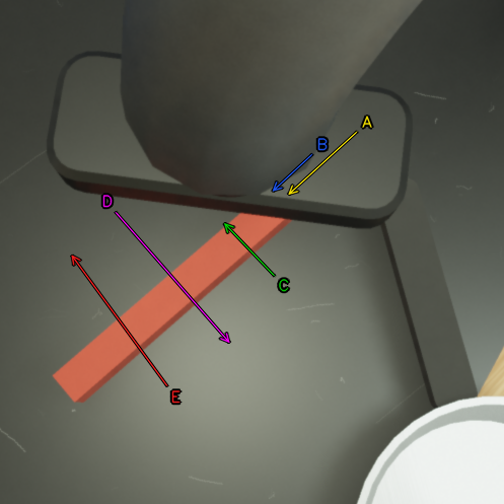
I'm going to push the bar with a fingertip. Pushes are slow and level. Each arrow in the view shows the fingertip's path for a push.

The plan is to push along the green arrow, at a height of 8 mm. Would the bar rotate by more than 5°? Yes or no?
Yes
